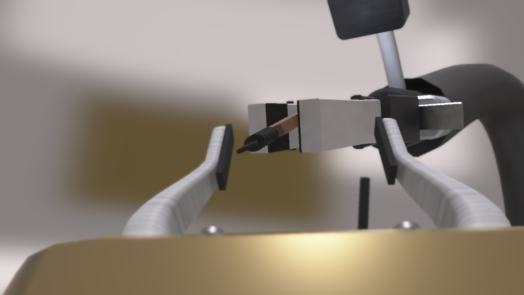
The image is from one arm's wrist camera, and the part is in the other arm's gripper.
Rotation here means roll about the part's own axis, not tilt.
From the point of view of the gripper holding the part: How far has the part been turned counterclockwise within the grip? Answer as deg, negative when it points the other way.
-17.0
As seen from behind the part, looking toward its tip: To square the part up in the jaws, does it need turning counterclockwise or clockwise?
counterclockwise
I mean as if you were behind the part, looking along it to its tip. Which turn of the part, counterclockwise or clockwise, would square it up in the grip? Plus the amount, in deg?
counterclockwise, 17.0°
